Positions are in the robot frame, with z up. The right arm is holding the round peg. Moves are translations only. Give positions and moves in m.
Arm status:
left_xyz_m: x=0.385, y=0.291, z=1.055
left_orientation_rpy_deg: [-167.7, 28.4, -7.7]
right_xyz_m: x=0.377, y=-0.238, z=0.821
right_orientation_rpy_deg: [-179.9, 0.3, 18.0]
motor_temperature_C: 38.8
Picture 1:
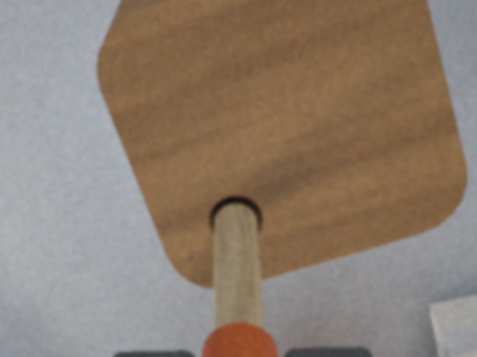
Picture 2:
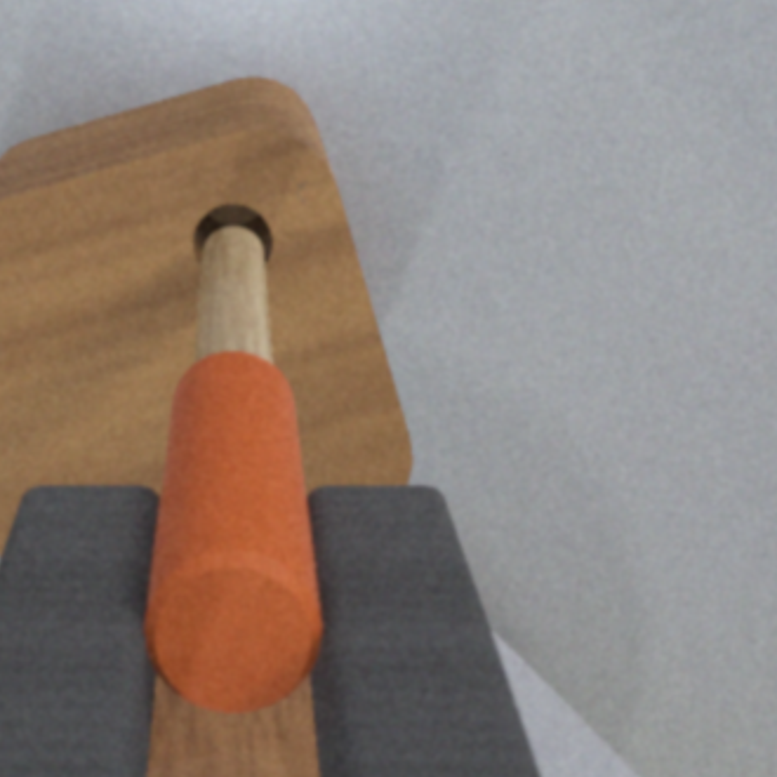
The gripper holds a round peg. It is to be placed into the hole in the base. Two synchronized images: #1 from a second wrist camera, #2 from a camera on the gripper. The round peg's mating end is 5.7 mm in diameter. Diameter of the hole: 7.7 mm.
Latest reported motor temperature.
38.8 C
